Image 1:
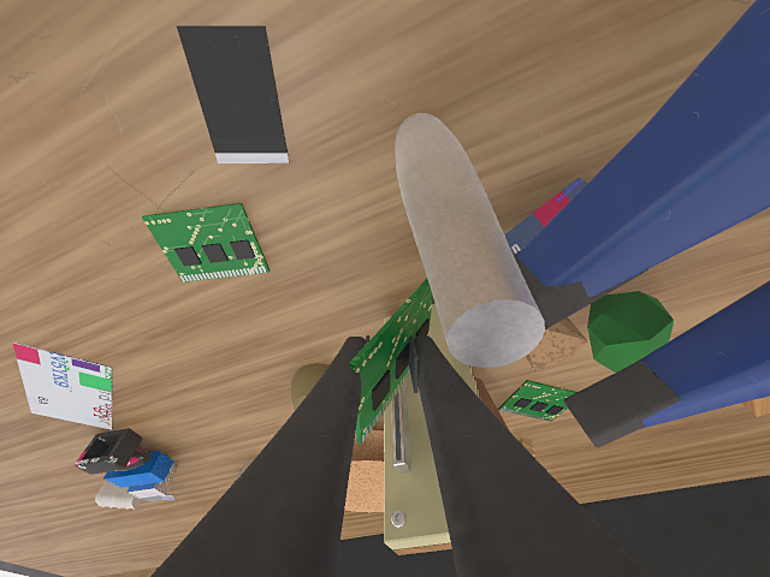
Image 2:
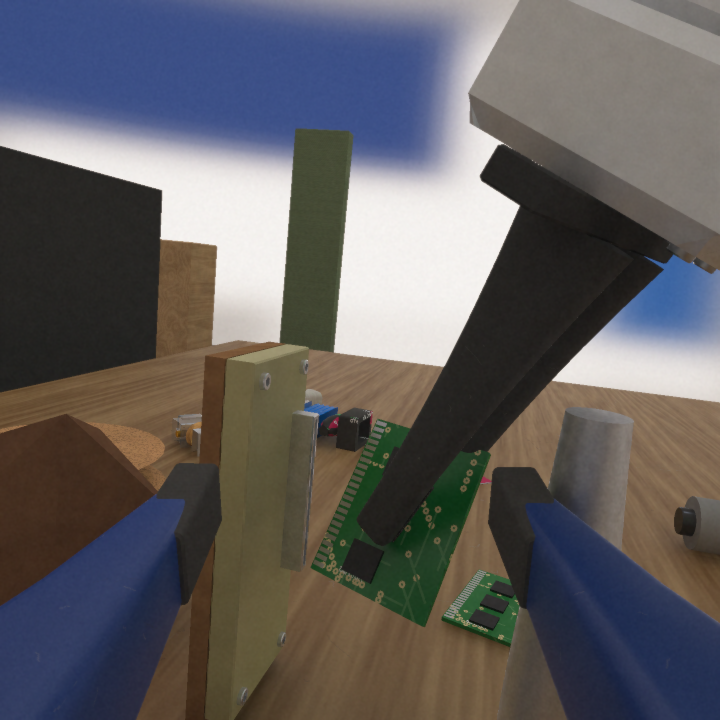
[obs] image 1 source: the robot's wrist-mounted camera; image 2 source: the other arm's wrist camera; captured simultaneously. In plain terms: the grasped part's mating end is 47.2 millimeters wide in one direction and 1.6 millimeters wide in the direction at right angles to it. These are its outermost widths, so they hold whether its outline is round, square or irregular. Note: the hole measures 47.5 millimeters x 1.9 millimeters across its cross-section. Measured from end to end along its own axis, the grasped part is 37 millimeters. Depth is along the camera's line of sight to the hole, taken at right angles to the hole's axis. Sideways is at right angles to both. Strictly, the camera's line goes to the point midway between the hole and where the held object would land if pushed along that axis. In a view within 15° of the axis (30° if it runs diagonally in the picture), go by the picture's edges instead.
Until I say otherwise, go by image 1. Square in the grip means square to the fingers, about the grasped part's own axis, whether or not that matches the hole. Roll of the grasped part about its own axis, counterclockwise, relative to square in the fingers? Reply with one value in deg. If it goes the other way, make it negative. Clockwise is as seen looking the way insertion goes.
-32

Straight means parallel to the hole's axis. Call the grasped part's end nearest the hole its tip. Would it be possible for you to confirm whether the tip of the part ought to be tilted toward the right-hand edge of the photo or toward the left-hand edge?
It ought to be tilted toward the right-hand edge.

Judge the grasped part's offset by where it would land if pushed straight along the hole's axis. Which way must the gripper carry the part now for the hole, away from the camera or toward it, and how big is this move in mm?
Away from the camera, 6 mm.

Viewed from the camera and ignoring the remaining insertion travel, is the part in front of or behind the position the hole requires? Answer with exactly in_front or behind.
in_front

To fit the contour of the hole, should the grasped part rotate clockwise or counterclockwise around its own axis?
Counterclockwise

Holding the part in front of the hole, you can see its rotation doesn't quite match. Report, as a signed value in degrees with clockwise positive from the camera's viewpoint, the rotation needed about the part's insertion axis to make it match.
-32 degrees
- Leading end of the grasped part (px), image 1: (396, 389)
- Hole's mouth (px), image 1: (396, 399)
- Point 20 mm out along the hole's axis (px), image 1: (378, 369)
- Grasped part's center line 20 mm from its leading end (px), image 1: (398, 351)
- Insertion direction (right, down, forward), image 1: [0.36, 0.74, 0.57]
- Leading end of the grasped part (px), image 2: (345, 491)
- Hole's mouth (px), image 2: (310, 493)
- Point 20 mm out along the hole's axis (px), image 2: (372, 506)
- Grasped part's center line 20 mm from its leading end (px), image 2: (402, 514)
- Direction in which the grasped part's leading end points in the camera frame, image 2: [-0.80, -0.20, 0.57]
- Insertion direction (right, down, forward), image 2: [-0.96, -0.13, 0.25]
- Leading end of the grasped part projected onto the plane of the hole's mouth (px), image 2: (306, 483)
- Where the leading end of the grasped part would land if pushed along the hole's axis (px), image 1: (407, 408)
